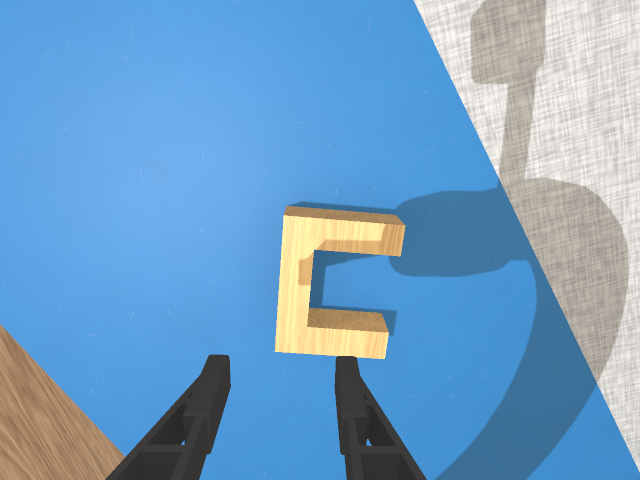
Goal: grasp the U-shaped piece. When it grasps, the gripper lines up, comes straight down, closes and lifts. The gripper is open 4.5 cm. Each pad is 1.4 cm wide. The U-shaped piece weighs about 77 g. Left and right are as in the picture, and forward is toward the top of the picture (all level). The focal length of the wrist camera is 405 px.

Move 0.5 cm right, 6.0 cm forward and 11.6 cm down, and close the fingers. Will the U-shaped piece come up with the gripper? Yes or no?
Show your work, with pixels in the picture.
Open fingertips: (265, 188) and (333, 189)
Their height above the table: 0.9 cm
Way in: clear.
Between the pads: nothing. They close 0.6 cm to the side of it.
Answer: No

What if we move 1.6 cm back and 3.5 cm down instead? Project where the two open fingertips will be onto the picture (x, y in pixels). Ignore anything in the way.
(245, 357) and (331, 358)

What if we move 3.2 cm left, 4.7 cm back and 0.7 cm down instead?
(171, 449) and (265, 449)

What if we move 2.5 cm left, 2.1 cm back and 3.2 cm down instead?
(196, 369) and (283, 370)

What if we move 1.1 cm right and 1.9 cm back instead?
(258, 408) and (360, 408)
